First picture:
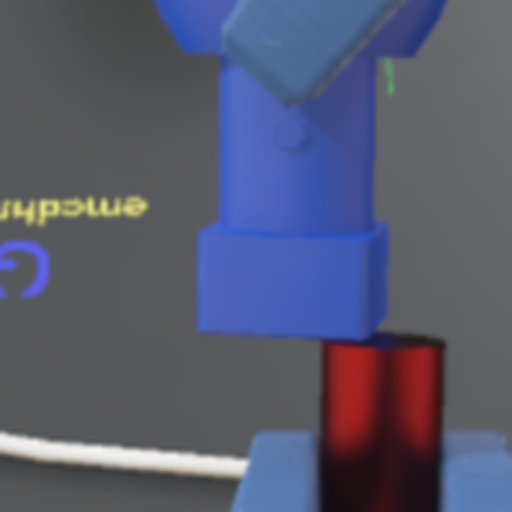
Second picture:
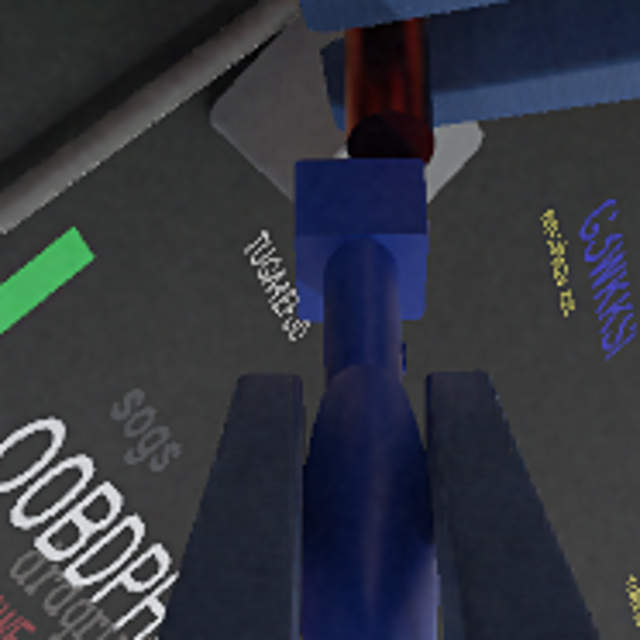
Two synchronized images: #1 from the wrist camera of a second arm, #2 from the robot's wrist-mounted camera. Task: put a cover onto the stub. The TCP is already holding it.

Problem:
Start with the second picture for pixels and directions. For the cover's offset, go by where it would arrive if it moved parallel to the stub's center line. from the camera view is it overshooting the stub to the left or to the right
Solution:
to the left

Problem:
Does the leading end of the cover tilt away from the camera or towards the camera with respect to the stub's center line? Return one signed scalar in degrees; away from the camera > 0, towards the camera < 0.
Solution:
0

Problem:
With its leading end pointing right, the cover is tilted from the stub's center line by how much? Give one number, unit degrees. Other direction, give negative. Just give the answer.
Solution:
0

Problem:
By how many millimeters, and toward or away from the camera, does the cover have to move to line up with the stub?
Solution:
8.7 mm toward the camera.

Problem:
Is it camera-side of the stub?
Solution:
No.
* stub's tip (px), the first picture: [383, 340]
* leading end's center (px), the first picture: [295, 325]
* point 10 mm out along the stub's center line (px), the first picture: [385, 231]
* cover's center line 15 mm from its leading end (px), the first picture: [297, 164]
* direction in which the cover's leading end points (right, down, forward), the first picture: [-0.02, 0.97, 0.23]
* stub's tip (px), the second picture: [390, 147]
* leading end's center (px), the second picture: [359, 202]
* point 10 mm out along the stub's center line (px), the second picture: [393, 232]
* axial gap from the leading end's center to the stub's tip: 0.0004 m
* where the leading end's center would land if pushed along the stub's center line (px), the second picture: [359, 199]
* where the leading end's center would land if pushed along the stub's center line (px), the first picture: [295, 329]

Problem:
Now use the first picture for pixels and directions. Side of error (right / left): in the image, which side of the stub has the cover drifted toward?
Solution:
Left

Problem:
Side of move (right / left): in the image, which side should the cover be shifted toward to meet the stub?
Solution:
Right

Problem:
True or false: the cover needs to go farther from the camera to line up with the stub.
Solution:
False

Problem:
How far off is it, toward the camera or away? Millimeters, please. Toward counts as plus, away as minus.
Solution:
-4.5 mm
